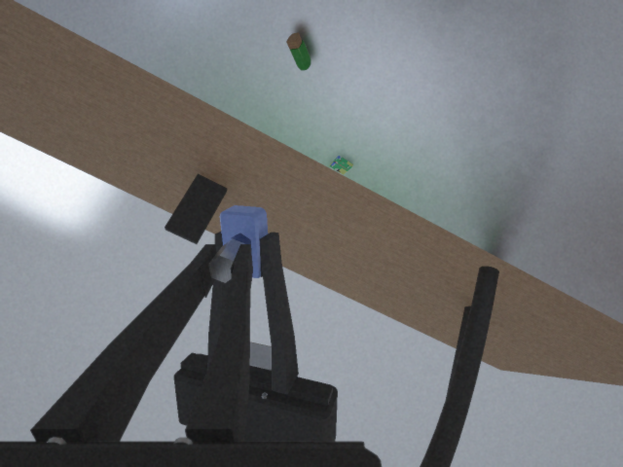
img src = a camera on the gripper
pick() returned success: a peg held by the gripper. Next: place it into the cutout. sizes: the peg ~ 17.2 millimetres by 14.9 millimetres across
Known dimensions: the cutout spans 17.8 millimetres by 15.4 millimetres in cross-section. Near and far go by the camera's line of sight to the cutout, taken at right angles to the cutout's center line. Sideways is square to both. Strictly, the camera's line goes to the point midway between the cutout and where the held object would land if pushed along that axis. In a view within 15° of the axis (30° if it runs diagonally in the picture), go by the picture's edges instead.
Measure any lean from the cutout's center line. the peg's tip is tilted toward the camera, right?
no
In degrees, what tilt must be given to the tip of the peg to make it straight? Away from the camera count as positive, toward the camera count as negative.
-17.0°
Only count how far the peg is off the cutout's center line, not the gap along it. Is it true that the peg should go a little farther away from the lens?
Yes
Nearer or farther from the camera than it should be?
nearer
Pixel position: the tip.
(234, 250)
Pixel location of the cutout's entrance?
(241, 244)
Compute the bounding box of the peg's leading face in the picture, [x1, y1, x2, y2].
[222, 239, 246, 262]
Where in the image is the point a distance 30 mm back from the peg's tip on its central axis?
(223, 268)
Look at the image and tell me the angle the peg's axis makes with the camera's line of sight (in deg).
23.4°
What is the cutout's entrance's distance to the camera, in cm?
23.9 cm
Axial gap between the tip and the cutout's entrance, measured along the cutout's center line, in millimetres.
12.1 mm
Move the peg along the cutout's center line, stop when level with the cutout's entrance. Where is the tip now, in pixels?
(243, 244)
